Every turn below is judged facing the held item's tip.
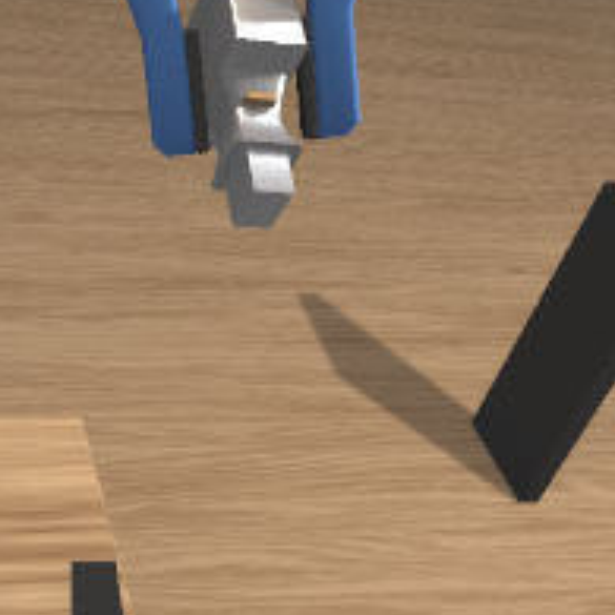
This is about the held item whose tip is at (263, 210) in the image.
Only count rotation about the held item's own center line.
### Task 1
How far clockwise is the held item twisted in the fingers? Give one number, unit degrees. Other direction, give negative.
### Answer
+19
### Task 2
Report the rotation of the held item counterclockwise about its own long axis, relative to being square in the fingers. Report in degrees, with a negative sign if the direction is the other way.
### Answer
-19
